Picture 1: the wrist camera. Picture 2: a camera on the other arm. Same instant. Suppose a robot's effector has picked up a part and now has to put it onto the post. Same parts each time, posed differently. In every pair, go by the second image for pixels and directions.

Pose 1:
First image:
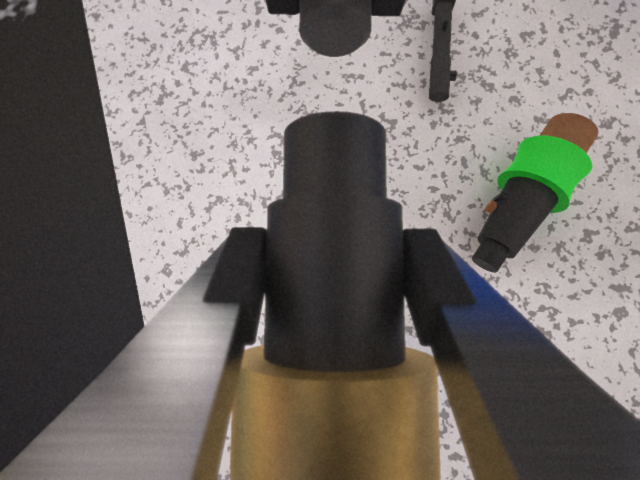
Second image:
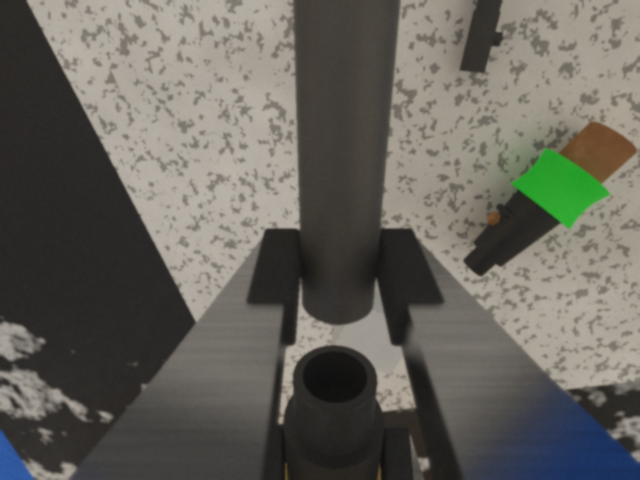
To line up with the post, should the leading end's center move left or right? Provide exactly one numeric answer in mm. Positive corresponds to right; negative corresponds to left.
0.1
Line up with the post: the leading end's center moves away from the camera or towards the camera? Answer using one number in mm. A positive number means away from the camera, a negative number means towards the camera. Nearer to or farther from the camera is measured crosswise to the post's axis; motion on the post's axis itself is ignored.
-0.2
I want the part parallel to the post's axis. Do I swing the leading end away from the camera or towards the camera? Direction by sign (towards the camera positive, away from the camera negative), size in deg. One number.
0
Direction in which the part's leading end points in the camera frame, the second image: [0.00, -0.88, -0.47]
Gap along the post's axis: 24.3 mm

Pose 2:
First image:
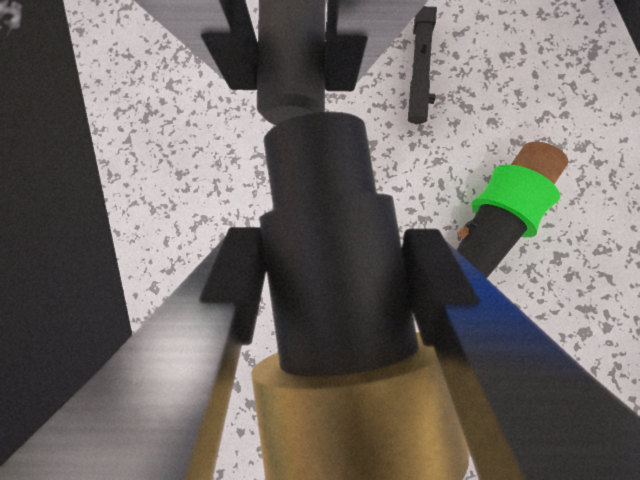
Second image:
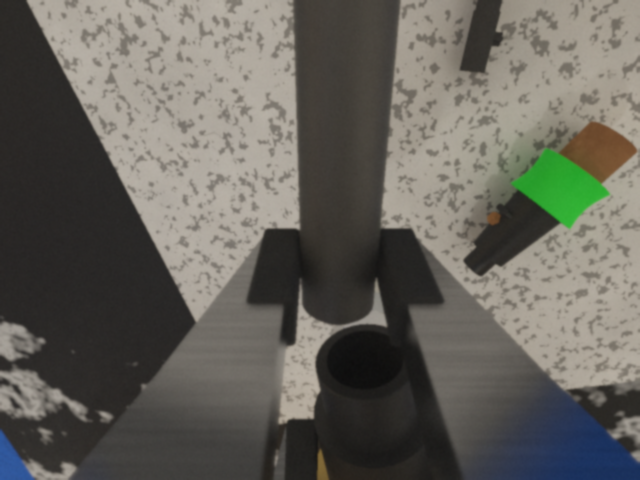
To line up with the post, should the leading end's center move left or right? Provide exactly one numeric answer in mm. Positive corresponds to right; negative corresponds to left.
-7.2
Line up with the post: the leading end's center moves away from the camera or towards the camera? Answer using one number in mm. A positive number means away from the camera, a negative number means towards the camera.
8.2
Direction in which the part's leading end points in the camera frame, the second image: [-0.16, -0.87, -0.46]
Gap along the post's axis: 7.9 mm

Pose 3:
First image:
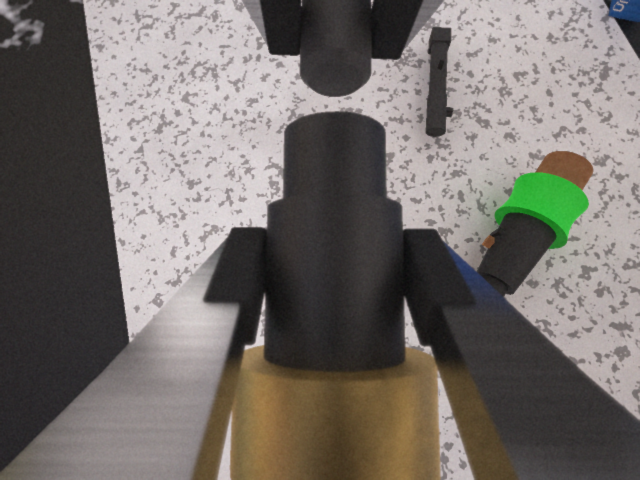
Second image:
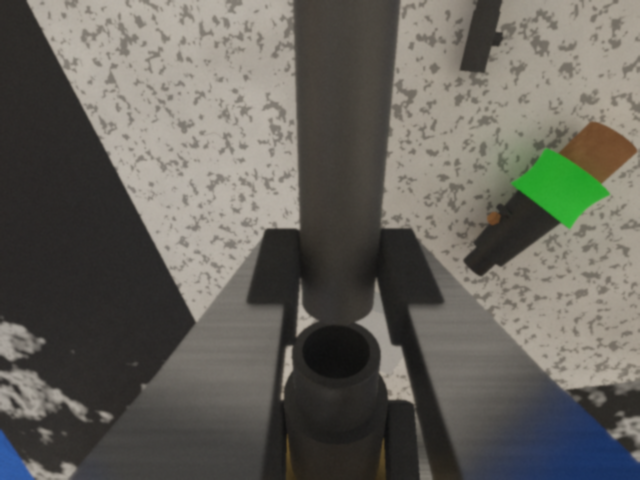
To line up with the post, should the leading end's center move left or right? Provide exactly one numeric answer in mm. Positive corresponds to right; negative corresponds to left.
0.0
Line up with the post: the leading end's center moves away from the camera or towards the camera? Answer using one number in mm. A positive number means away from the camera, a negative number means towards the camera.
0.1
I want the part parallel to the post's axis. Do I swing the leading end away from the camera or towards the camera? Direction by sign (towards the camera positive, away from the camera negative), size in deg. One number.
-4
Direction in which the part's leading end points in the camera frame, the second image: [-0.02, -0.85, -0.53]
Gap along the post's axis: 14.3 mm

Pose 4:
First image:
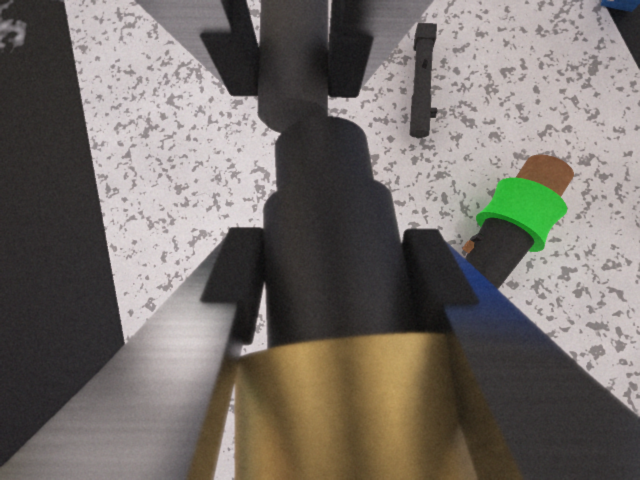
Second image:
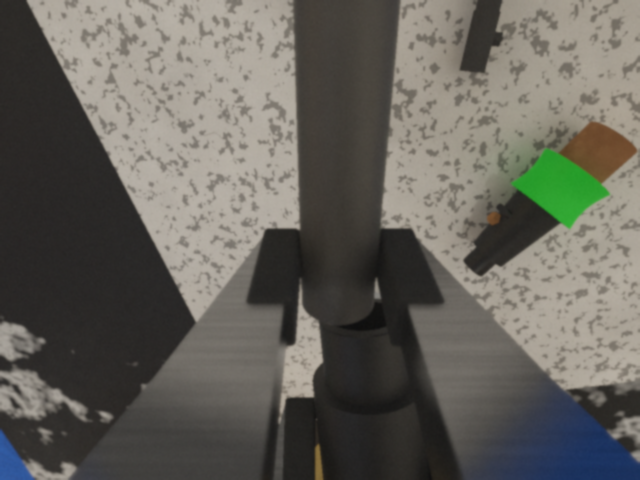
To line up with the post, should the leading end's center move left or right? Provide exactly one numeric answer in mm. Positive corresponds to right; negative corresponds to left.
-6.8
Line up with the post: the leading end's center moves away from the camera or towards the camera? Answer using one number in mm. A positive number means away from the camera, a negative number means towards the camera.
-3.8
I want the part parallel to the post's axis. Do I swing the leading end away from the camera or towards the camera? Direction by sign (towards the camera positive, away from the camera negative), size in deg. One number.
15
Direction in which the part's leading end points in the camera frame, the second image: [-0.09, -0.97, -0.21]
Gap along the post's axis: 5.1 mm
